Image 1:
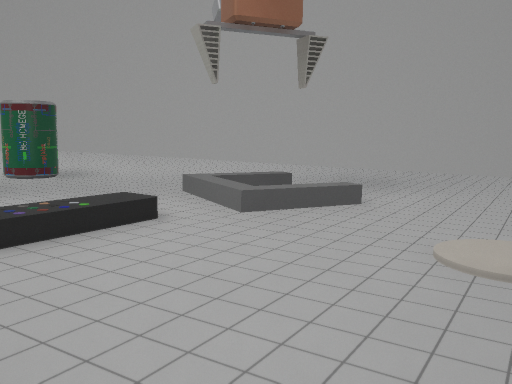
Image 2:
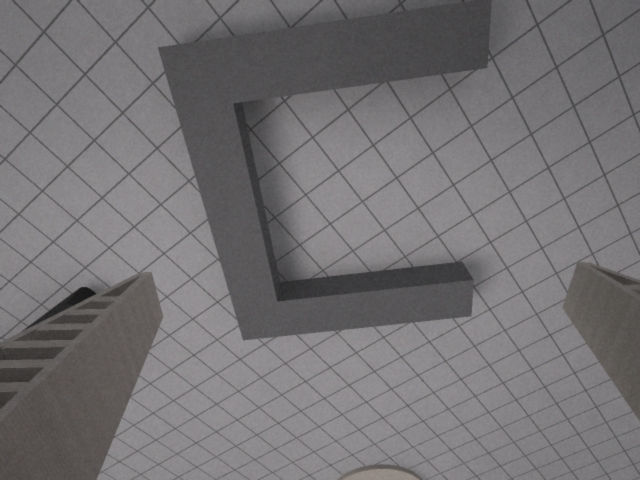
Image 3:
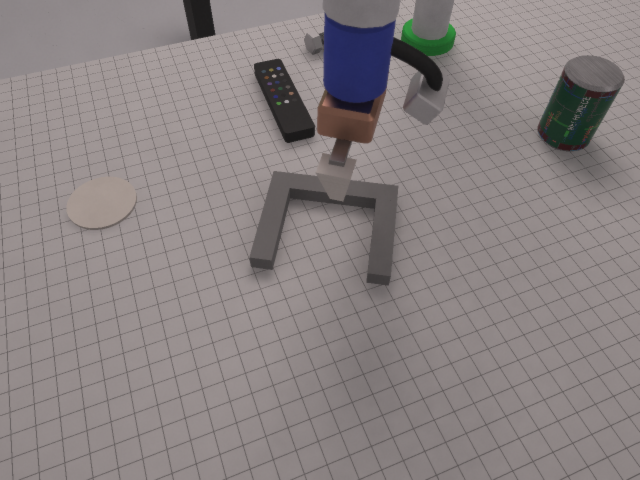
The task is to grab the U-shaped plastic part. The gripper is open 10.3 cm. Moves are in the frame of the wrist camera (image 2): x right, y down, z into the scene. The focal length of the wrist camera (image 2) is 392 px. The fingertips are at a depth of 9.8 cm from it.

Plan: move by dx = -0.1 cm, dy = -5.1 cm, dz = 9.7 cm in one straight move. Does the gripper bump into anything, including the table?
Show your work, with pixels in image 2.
Path of the gripper's tip: (363, 290) to (340, 162)
Height above the table: 12.3 cm to 1.4 cm
After 10.4 cm, a finger hits the U-shaped plastic part at (232, 154).
Answer: Yes.

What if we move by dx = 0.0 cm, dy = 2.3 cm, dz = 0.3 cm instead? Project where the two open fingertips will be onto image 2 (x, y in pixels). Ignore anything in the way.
(163, 383) and (561, 374)

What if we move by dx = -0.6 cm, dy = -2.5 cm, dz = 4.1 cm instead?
(187, 208) and (477, 201)

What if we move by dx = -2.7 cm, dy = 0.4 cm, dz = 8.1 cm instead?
(172, 279) and (397, 274)

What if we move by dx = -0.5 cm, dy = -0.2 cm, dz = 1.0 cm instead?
(155, 281) and (528, 272)

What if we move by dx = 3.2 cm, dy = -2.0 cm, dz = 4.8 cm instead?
(297, 224) and (574, 218)

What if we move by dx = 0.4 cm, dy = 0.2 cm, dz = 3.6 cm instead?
(213, 286) and (515, 279)
